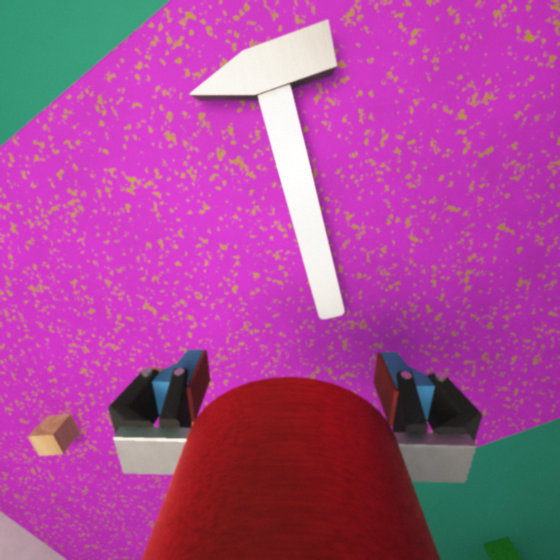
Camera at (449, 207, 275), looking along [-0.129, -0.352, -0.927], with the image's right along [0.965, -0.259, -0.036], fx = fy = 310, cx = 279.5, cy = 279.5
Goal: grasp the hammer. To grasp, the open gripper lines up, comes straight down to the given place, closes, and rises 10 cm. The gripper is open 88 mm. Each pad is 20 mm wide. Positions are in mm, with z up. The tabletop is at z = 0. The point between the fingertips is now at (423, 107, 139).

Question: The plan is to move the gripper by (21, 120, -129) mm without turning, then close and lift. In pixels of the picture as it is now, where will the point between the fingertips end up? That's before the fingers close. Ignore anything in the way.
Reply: (279, 131)

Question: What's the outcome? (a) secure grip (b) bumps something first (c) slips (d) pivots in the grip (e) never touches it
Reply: a

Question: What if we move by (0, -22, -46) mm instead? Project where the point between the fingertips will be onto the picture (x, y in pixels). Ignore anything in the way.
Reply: (299, 350)

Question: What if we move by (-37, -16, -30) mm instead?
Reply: (241, 367)
